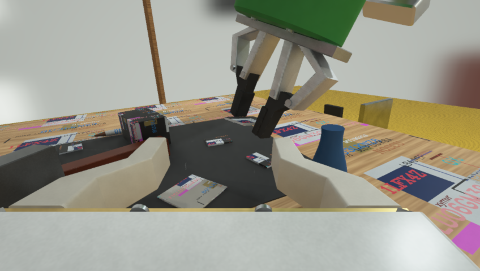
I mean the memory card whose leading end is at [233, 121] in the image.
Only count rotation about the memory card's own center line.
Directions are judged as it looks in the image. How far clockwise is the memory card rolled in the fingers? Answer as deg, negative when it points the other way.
-18.2
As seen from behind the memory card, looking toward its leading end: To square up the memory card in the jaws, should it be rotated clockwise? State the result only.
No
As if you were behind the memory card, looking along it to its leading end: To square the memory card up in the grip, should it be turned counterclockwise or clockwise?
Counterclockwise
